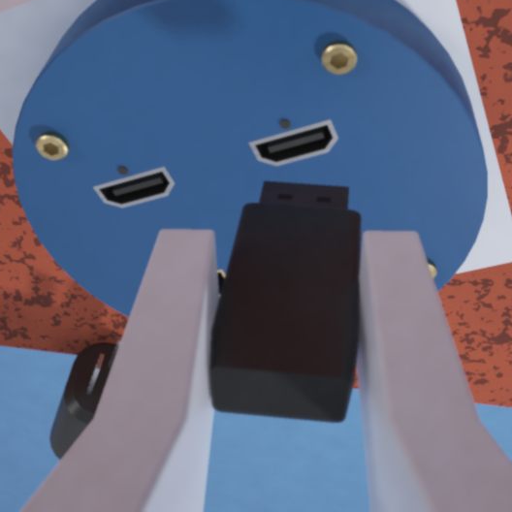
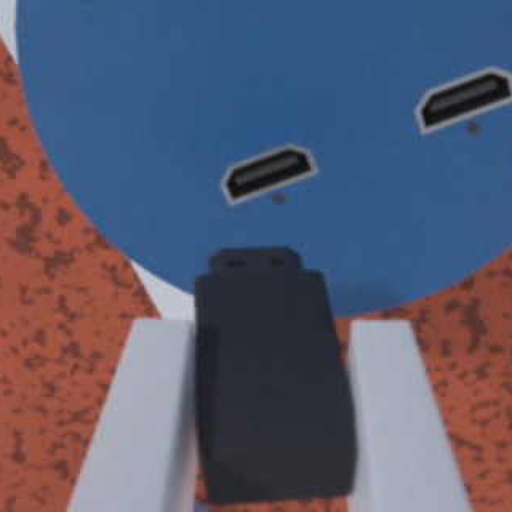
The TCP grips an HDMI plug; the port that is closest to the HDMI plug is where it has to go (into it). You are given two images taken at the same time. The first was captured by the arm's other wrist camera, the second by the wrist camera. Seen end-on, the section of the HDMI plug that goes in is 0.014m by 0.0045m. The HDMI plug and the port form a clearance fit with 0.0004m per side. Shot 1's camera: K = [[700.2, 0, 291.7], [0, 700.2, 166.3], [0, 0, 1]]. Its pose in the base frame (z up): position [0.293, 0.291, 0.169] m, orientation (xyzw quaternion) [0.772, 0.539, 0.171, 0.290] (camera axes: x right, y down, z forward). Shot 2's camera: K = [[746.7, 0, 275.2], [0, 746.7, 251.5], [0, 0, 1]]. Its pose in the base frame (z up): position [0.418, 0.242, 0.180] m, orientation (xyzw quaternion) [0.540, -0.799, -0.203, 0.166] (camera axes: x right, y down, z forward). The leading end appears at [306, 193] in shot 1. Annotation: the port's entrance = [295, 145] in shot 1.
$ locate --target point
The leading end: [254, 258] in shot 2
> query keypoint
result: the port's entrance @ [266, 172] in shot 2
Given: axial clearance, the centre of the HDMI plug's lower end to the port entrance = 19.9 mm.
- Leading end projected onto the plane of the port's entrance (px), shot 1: [309, 123]
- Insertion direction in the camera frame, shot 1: [0.05, -0.63, 0.77]
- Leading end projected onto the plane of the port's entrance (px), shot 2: [251, 199]
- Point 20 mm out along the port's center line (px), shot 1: [290, 216]
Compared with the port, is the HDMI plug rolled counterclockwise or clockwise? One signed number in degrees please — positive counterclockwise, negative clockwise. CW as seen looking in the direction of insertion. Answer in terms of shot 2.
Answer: -22
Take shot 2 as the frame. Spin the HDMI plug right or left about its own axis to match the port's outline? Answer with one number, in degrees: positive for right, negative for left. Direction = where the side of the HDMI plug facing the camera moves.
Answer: -22
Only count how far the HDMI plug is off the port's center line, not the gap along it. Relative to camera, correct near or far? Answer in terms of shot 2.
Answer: Near
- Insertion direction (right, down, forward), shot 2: [-0.05, -0.50, 0.86]
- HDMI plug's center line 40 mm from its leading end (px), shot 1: [278, 392]
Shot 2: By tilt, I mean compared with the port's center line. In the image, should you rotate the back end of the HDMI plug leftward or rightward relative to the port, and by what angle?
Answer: Leftward, 3°
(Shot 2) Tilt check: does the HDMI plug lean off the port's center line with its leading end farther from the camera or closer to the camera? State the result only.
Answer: Closer
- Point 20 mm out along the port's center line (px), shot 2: [271, 228]
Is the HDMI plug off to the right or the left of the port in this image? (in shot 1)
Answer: The right
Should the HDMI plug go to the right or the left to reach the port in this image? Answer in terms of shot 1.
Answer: The left
